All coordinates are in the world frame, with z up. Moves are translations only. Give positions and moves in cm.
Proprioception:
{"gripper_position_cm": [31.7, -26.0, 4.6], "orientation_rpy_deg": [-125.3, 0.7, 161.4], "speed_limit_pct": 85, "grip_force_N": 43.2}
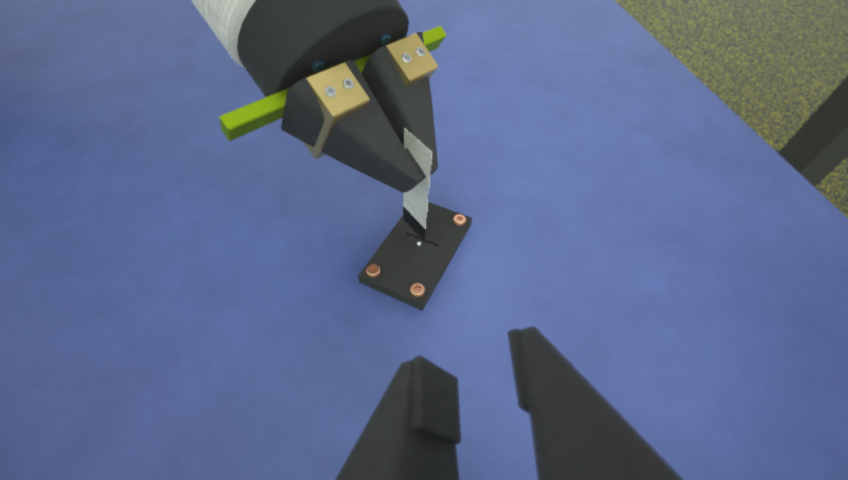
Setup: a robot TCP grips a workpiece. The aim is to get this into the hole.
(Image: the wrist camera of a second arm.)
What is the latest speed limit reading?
85%
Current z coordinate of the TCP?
4.6
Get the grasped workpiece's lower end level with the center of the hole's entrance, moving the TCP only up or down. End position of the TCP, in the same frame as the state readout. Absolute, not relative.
[31.7, -26.0, 4.2]
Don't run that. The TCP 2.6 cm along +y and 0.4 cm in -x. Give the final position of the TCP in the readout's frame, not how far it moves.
[31.3, -23.4, 4.6]
